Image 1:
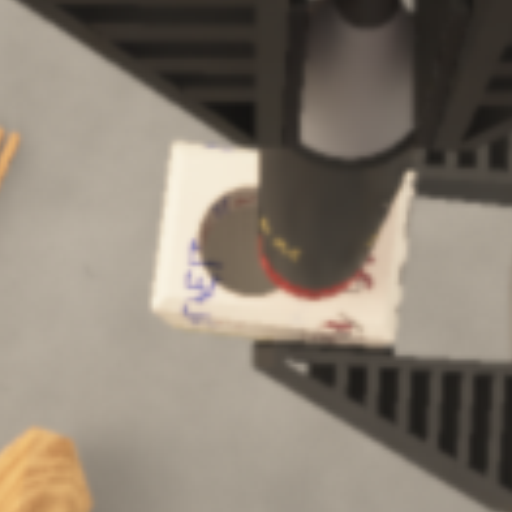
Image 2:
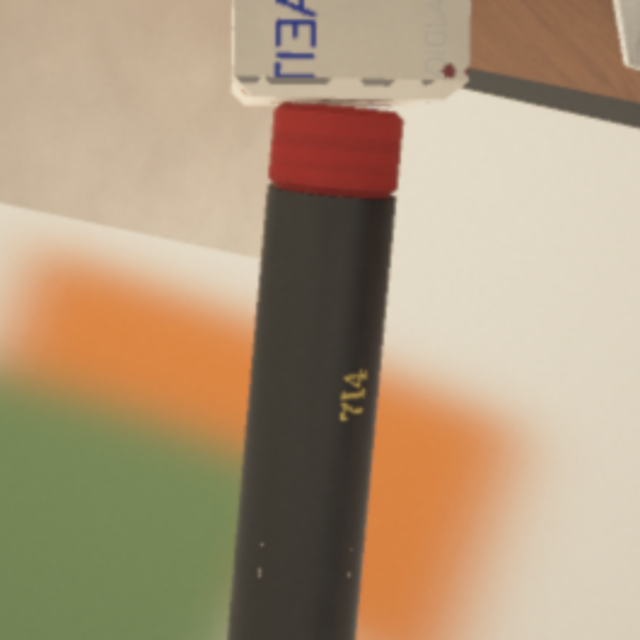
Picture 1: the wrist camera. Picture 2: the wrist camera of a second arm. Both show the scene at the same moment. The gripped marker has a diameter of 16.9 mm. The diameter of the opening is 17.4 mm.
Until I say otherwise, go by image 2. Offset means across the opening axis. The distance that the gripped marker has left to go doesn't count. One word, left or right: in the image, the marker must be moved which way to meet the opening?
left

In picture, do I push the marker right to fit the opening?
No

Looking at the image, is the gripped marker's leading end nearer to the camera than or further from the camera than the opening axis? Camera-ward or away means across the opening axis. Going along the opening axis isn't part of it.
nearer

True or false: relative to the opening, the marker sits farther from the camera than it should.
False

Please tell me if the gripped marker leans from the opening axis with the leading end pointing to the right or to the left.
right

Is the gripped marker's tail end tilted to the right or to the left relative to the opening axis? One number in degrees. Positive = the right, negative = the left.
-4
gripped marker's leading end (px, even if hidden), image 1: (313, 247)
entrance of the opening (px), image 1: (252, 241)
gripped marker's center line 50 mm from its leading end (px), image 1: (330, 167)
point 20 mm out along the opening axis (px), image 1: (252, 224)
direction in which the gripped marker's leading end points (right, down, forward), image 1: [0.03, 0.05, 1.00]
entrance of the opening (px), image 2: (331, 104)
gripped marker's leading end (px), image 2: (339, 107)
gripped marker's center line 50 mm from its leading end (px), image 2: (304, 487)
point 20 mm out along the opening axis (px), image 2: (329, 245)
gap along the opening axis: 0.6 mm
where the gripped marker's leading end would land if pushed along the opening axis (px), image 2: (339, 102)
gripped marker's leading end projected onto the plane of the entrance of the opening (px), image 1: (313, 247)

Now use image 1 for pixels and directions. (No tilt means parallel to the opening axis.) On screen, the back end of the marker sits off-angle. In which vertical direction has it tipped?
Up

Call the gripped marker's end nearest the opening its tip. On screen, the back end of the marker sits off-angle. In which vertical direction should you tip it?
Down
